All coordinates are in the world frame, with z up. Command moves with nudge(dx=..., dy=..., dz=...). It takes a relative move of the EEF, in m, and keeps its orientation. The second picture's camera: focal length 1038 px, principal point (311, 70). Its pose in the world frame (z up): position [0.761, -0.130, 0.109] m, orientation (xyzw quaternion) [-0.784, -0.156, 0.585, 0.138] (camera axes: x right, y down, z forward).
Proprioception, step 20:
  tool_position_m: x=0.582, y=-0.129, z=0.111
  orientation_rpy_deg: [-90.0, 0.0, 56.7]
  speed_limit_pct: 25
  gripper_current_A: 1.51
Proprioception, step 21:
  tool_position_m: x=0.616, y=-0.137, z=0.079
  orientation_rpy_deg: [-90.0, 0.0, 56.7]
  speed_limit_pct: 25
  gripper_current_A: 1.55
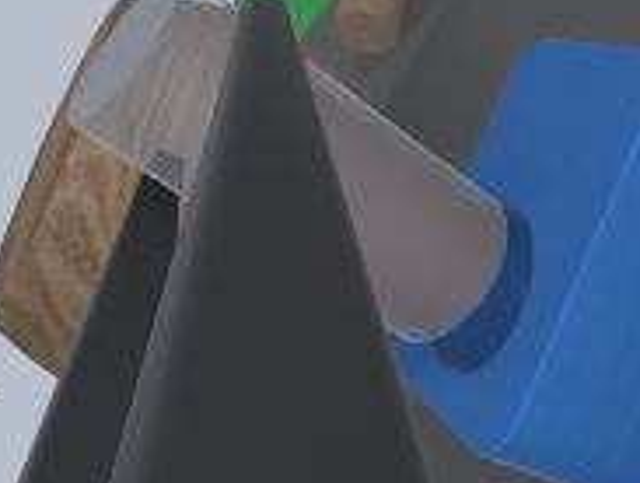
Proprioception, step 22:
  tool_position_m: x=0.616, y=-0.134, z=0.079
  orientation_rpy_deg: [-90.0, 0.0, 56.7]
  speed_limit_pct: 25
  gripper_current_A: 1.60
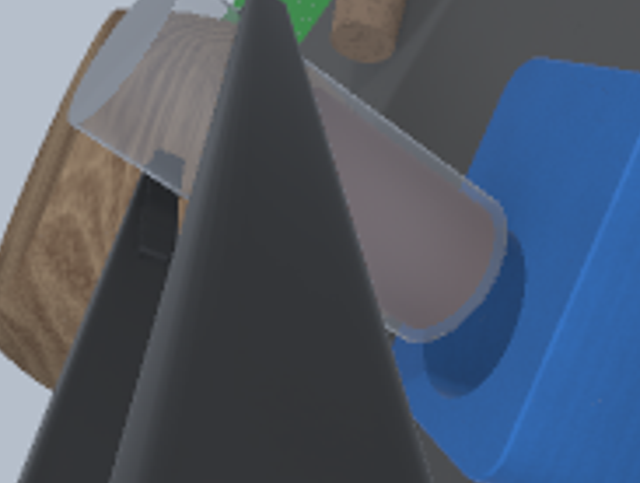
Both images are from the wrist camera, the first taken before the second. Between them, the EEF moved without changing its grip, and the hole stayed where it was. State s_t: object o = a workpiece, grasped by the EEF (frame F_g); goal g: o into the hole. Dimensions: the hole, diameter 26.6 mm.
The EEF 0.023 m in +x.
nudge(dx=0.023, dy=0.000, dz=0.000)
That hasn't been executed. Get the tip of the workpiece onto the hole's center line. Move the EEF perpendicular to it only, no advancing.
nudge(dx=0.006, dy=-0.004, dz=0.000)
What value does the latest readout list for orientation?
[-90.0, 0.0, 56.7]
